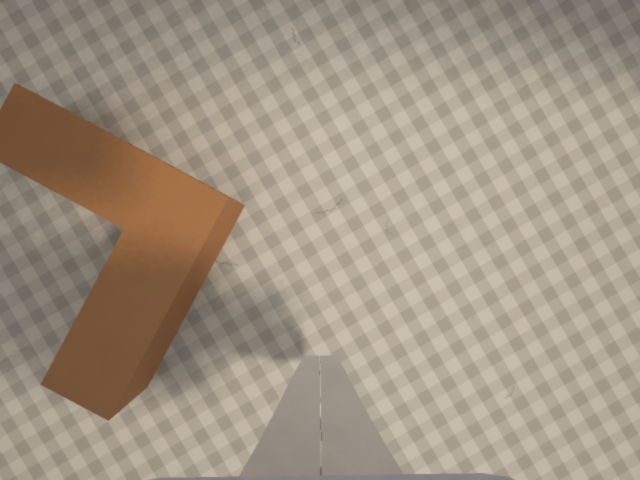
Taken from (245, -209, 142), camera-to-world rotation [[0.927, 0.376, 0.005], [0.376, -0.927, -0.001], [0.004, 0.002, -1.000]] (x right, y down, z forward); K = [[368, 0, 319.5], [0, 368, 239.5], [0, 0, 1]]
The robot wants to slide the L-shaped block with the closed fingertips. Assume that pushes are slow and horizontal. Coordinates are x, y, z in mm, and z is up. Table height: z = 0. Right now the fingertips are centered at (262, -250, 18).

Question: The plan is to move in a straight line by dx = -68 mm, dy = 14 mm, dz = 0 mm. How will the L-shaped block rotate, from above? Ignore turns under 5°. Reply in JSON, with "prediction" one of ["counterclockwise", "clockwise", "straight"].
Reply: {"prediction": "straight"}
